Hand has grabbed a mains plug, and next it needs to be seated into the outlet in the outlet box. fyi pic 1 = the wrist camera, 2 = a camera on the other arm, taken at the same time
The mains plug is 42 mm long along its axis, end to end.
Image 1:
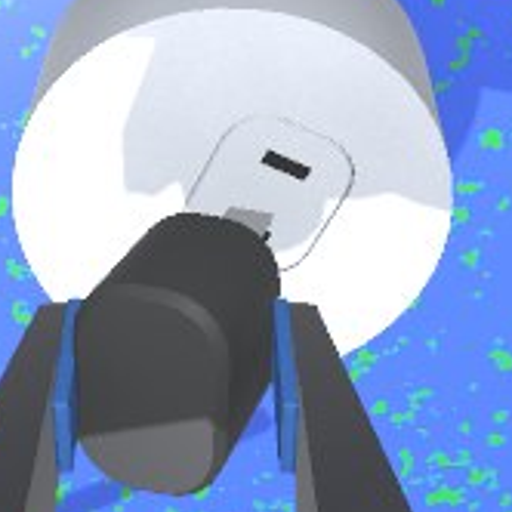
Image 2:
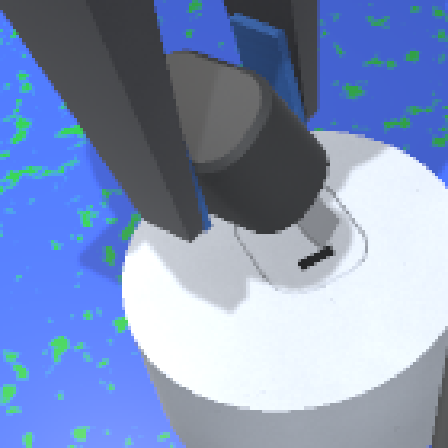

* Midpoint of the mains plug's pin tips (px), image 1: (249, 254)
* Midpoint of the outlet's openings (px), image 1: (266, 198)
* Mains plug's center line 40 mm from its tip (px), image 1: (152, 389)
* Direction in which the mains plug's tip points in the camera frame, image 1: [0.32, -0.44, 0.84]
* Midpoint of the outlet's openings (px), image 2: (300, 235)
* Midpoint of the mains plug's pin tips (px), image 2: (303, 224)
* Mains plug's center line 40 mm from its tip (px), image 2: (196, 113)
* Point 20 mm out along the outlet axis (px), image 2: (285, 168)
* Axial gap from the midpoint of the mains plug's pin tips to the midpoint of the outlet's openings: 9 mm
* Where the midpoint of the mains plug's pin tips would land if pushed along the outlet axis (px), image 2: (309, 252)
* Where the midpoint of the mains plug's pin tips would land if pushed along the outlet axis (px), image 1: (249, 220)

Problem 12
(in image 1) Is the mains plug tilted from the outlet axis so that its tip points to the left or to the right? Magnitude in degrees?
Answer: Right, 17 degrees

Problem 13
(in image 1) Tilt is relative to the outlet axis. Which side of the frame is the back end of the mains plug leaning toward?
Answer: Left

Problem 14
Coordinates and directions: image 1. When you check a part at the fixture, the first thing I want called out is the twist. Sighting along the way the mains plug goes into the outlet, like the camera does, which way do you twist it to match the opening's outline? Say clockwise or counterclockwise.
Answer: clockwise

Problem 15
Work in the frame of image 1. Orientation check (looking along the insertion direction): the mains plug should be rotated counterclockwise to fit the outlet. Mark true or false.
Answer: False

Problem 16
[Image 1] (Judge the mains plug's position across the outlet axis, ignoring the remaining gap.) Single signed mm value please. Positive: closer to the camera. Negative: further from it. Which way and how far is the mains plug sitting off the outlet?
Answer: -4

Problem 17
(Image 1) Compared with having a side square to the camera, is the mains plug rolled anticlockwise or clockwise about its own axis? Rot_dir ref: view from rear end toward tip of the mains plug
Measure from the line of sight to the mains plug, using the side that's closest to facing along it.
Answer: Anticlockwise

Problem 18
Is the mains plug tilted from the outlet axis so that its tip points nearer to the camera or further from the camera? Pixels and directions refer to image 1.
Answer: Further

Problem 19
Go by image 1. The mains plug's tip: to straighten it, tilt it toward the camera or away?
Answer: Toward, by 10°.
